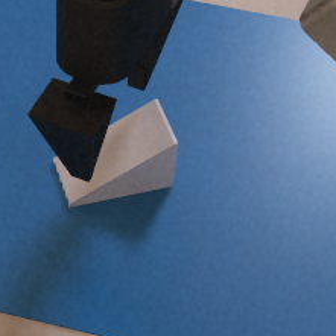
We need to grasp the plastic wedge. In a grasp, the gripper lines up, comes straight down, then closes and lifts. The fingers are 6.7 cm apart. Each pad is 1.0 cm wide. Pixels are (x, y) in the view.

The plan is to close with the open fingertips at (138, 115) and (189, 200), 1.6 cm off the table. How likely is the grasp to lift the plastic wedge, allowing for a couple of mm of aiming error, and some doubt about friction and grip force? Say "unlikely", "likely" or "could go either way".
likely
